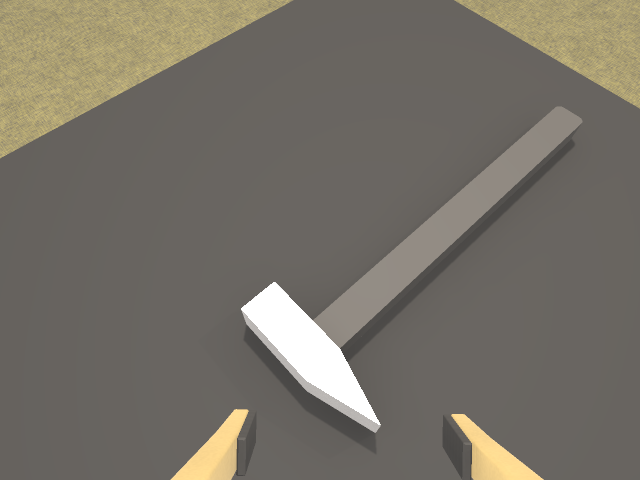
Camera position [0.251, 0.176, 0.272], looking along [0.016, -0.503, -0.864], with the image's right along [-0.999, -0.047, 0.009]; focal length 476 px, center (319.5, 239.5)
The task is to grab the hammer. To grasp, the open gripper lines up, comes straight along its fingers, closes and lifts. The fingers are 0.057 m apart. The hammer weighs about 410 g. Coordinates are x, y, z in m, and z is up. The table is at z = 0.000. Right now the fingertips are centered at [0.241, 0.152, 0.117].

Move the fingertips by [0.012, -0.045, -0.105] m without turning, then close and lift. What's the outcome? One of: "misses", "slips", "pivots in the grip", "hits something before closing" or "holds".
holds
